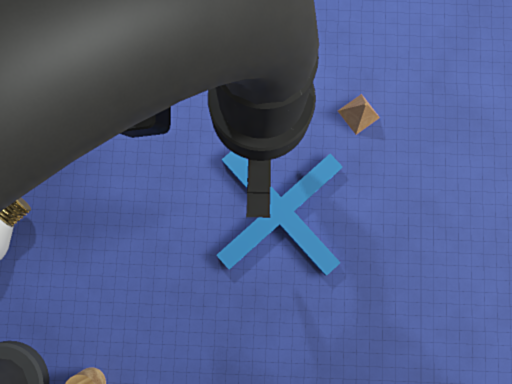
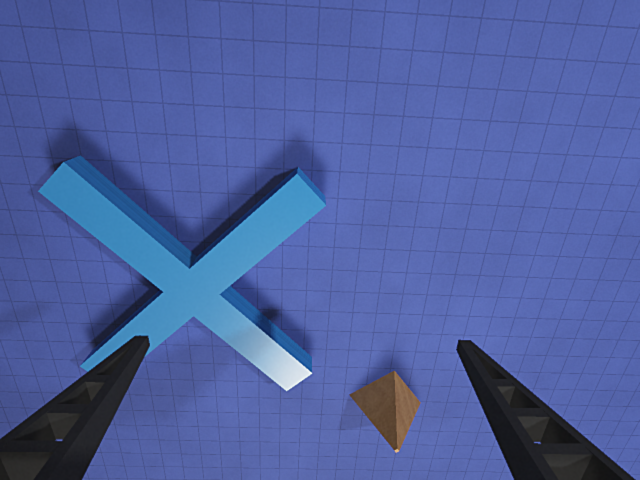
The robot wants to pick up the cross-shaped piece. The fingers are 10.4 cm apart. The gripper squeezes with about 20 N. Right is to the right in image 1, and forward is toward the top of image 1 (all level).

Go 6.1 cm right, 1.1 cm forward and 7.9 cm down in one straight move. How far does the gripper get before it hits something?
About 9.0 cm
